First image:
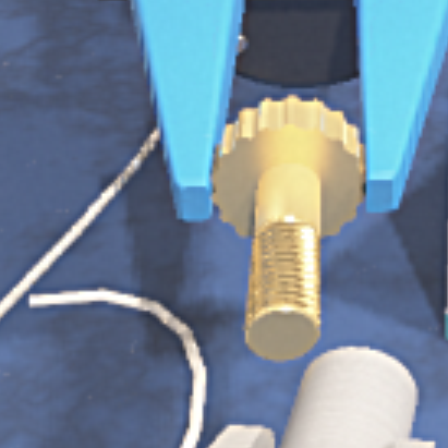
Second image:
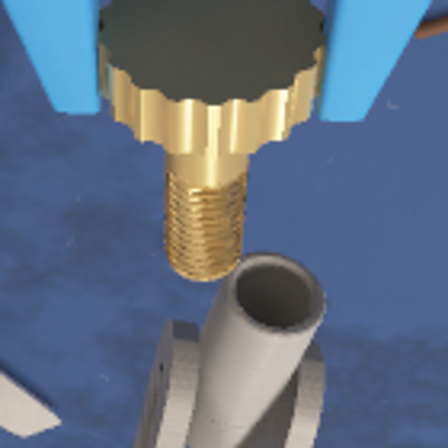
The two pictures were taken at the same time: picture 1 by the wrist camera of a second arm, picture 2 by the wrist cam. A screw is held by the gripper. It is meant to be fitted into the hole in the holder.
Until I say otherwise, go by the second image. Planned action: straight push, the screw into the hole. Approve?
No. Tilt the screw's back end 11 deg right and 7 deg to the far side, pivoting on its tip. Move the screw 12.9 mm right and 5.8 mm to the far side. Then guide it straight in.
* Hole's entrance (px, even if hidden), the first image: [359, 390]
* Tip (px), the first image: [282, 335]
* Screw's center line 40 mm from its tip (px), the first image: [289, 184]
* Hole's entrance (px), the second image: [275, 291]
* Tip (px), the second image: [203, 252]
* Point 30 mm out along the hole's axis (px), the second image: [332, 170]
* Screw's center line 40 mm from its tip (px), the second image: [210, 70]
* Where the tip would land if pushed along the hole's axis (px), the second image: [190, 285]
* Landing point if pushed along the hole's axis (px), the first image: [267, 374]
